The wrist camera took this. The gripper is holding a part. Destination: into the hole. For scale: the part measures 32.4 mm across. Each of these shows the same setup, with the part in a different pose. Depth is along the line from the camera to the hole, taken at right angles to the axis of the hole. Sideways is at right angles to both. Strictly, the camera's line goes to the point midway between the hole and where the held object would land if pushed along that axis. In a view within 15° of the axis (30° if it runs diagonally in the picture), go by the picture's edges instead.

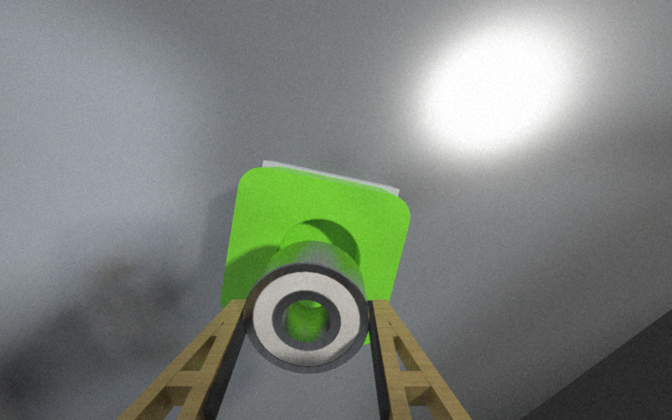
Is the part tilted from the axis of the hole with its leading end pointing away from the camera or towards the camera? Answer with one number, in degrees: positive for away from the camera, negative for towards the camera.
-4
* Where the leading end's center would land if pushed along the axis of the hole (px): (318, 260)

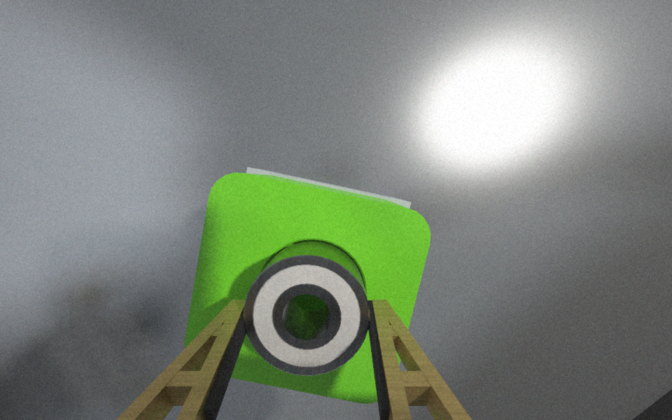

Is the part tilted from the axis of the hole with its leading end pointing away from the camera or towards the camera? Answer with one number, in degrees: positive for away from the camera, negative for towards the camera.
0
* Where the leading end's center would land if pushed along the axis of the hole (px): (311, 292)

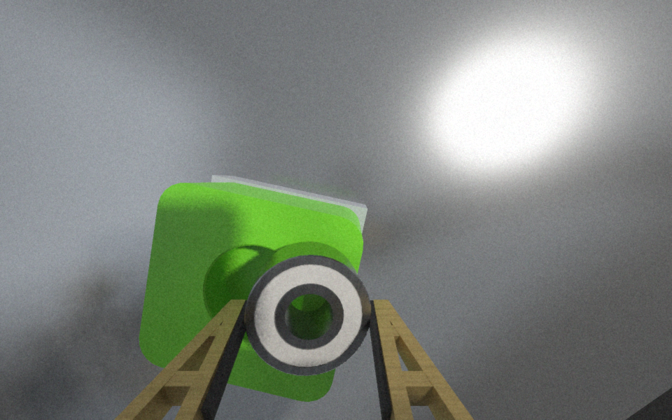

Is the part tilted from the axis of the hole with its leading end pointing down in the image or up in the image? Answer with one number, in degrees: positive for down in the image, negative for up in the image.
0
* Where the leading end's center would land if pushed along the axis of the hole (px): (310, 286)

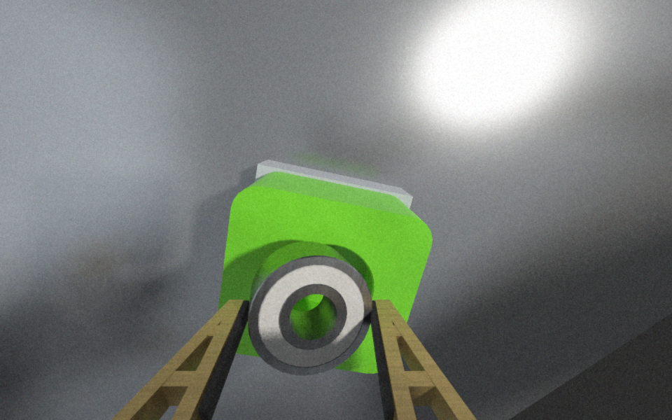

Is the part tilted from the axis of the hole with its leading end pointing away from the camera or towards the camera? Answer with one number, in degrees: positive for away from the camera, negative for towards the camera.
9
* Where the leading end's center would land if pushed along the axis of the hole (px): (307, 274)

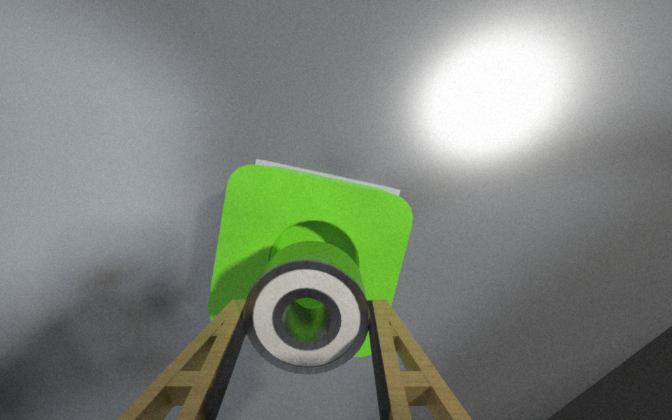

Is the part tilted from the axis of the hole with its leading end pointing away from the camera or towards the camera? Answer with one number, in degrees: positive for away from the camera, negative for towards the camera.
-3
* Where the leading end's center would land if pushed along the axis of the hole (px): (315, 269)

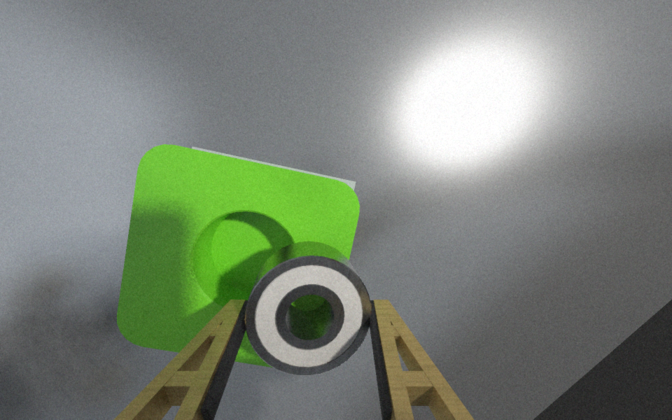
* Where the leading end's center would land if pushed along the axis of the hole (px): (308, 287)

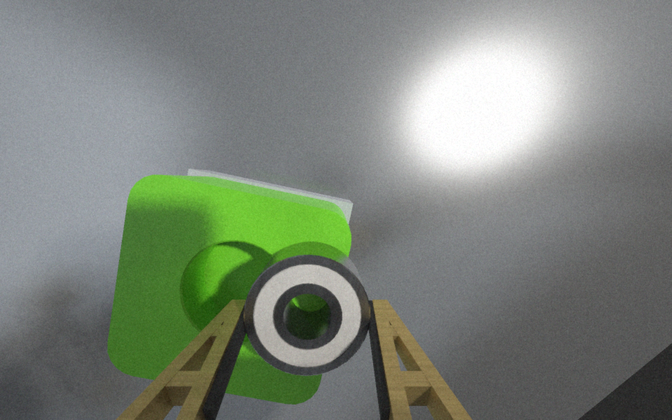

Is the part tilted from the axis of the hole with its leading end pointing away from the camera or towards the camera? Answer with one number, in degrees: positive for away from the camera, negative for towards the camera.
1
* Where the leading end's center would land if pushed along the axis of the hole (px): (310, 291)
